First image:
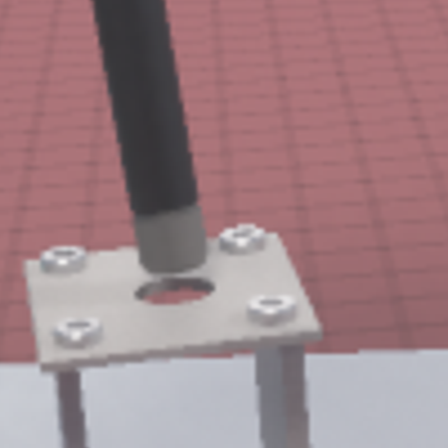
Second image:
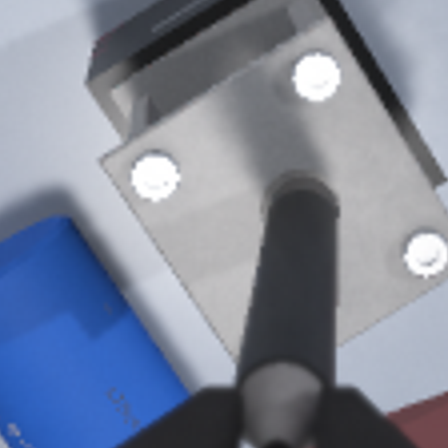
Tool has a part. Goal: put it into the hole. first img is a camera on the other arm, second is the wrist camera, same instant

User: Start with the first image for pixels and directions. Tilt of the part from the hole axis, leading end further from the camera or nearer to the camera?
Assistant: Nearer
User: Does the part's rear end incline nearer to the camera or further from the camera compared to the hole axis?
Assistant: Further
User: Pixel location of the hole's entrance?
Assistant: (174, 290)
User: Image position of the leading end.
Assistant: (176, 267)
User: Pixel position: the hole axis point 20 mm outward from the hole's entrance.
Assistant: (160, 143)
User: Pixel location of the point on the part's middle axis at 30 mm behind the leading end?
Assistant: (135, 40)
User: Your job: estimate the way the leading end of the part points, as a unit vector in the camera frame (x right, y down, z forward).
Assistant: [0.16, 0.90, 0.40]
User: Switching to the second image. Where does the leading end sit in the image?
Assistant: (304, 209)
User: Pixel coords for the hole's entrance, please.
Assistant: (300, 208)
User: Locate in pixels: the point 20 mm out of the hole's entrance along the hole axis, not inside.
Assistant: (314, 254)
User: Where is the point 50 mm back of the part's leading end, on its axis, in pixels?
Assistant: (290, 329)
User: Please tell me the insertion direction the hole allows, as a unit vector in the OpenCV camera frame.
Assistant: [-0.11, -0.24, 0.96]
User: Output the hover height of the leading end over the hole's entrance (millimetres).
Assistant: 3 mm
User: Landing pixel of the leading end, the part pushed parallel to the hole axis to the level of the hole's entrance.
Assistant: (302, 202)
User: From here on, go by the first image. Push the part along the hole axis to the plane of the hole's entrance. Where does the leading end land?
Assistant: (178, 288)
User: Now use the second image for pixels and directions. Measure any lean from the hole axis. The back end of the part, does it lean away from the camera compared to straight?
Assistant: No
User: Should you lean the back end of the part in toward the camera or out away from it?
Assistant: away
